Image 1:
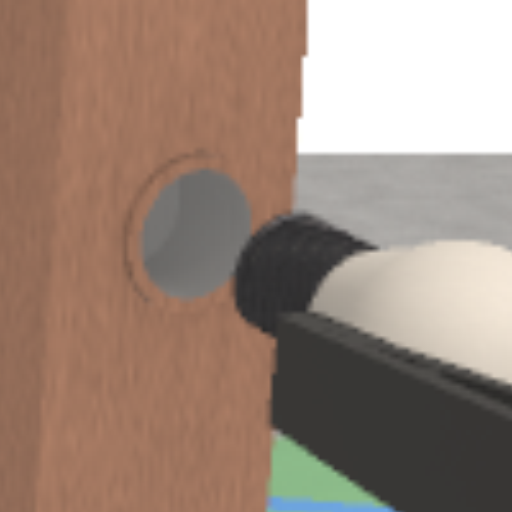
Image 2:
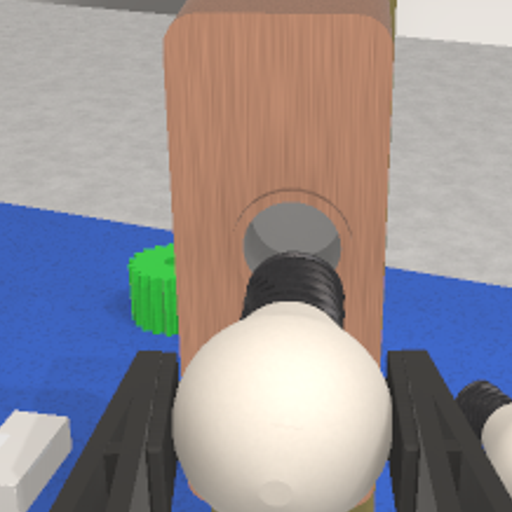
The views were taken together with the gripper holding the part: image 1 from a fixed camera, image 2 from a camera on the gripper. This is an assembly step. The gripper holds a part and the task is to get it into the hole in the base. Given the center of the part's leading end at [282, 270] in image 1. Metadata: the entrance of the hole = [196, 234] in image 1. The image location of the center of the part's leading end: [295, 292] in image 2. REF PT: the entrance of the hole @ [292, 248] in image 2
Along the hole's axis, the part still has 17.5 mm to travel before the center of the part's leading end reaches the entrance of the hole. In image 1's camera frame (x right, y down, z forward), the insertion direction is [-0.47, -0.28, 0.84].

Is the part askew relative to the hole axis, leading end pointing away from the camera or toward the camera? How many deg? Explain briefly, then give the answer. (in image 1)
Leading end at [282, 270]
30 mm back along its center line: [424, 350]
If it were straight, that would be at [426, 329]
The difference has a component of 7.3 px away from the camera
At about 6.1 px/mm, that's 7.3 / 6.1 = 1.2 mm
Its tail end leans asin(1.2 / 30) = 2° that way, so its leading end points toward the camera
Answer: toward, 2°

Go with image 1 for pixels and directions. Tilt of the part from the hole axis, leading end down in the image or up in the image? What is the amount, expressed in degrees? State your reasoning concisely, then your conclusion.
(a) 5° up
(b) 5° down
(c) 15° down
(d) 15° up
Leading end at [282, 270]
30 mm back along its center line: [424, 350]
If it were straight, that would be at [426, 329]
The difference has a component of 19.8 px down in the image
At about 8.14 px/mm, that's 19.8 / 8.14 = 2.4 mm
Its tail end leans asin(2.4 / 30) = 5° that way, so its leading end points up in the image
Answer: a

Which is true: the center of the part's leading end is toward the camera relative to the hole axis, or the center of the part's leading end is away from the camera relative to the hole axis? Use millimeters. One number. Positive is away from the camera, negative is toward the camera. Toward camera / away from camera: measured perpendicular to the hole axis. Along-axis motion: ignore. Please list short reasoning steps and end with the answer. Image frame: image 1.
Image 1: leading end at [282, 270], hole at [196, 234]
Image 2: leading end at [295, 292], hole at [292, 248]
Let g be the gap along the axis, d the offset away from image 1's camera, and s the offset downward in image 1
s ≈ 0.0 mm
In image 1 it looks 12.1 mm out along the axis: 0.61 g + 0.79 d = 12.1
In image 2 it looks 1.6 mm across the axis (right is positive): 0.96 d - 0.26 s = 1.6
Solving: g = 17.7 mm, d = 1.7 mm
Answer: 1.7
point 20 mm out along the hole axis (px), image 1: [284, 270]
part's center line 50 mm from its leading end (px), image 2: [276, 483]
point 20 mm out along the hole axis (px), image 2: [285, 295]
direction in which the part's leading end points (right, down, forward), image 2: [0.05, -0.57, 0.82]
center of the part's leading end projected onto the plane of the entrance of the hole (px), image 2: [300, 251]
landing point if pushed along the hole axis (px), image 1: [205, 238]
